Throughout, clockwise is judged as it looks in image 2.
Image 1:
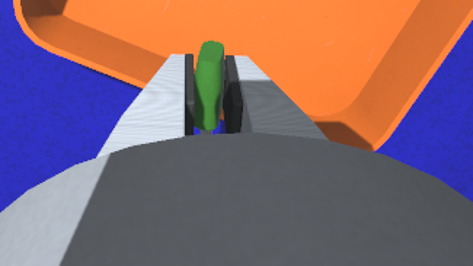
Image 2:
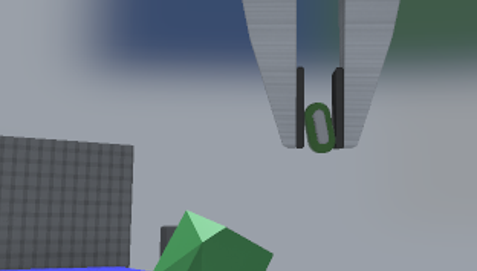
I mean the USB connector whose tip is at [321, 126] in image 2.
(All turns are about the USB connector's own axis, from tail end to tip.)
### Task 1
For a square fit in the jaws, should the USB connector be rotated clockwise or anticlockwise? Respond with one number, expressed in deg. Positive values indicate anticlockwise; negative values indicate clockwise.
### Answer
-11
